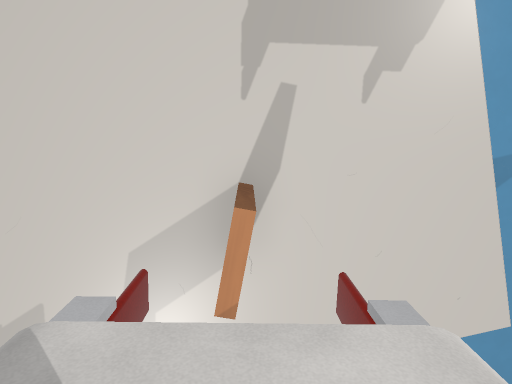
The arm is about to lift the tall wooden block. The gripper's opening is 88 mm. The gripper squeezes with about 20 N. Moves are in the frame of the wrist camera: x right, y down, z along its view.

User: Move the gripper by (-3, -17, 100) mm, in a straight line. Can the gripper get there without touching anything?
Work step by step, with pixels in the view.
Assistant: Path of the gripper's tip: (243, 292) to (245, 231)
Height above the table: 139 mm to 37 mm
After 94 mm, the body of the gripper hits the tall wooden block at (227, 244).
Answer: No
